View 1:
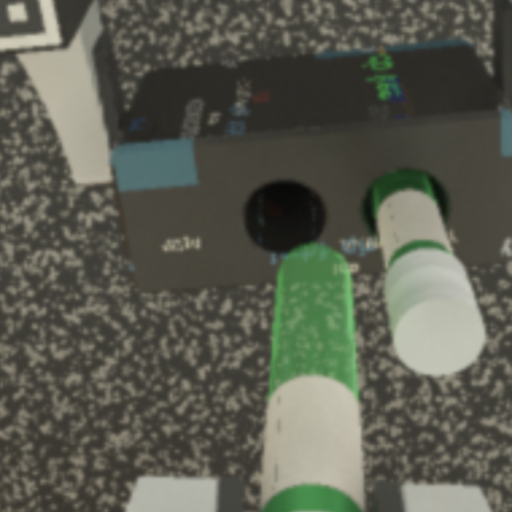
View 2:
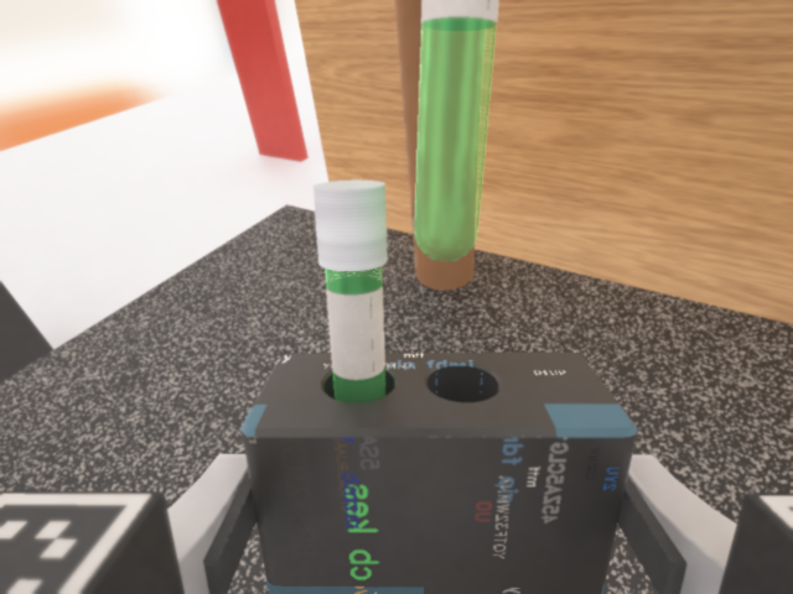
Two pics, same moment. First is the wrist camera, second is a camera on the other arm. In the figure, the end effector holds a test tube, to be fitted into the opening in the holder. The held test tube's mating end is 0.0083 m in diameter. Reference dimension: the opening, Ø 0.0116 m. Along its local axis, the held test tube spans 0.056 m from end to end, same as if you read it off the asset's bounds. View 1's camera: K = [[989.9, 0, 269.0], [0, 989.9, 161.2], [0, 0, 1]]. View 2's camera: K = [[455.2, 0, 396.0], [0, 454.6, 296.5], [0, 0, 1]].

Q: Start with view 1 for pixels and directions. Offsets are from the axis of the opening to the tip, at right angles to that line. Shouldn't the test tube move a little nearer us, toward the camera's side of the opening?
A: No
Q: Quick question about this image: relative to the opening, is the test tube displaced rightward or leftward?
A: It's displaced rightward.
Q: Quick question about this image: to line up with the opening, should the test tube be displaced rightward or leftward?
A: It should be displaced leftward.
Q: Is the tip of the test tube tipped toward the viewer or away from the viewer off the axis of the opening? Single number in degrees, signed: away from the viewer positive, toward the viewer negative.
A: 0
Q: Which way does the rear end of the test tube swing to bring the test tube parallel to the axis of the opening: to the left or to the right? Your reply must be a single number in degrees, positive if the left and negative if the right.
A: -2
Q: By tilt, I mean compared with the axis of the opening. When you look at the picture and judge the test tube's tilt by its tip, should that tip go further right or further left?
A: The tip should go further left.
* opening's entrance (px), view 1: (284, 219)
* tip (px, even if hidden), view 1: (314, 263)
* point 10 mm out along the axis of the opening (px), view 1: (285, 255)
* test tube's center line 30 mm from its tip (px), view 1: (313, 430)
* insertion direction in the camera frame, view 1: [0.01, -0.40, 0.91]
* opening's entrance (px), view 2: (462, 380)
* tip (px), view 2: (444, 260)
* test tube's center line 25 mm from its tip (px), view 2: (457, 50)
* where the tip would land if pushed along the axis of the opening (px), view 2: (440, 398)
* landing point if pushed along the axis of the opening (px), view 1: (309, 183)
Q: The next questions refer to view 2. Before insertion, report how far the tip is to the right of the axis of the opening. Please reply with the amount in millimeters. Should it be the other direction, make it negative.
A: -3.3
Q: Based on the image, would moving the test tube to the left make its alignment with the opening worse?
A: Yes
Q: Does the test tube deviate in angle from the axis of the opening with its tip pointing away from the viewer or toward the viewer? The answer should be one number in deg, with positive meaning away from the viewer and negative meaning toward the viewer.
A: 0
